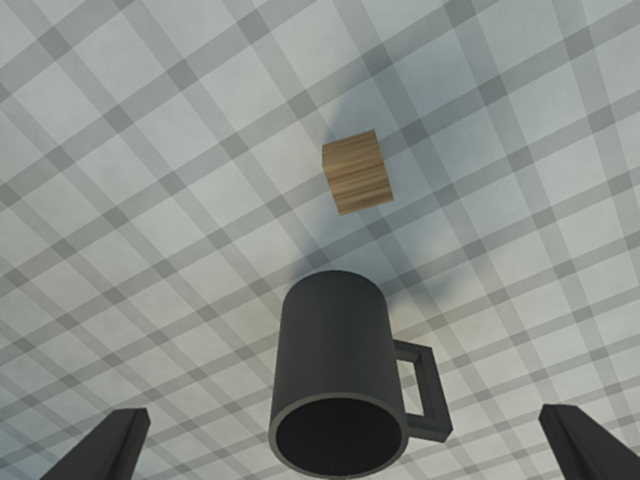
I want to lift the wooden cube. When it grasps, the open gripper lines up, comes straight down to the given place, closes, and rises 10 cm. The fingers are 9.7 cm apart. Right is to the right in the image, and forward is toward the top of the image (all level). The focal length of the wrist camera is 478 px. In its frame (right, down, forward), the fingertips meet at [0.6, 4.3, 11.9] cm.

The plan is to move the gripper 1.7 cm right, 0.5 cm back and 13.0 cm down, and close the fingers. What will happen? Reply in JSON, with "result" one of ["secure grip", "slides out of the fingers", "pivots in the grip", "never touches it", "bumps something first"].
{"result": "never touches it"}

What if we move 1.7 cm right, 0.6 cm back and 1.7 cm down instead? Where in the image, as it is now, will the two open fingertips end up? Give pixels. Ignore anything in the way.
[231, 375] and [571, 371]

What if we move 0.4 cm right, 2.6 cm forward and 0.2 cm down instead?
[149, 331] and [586, 326]
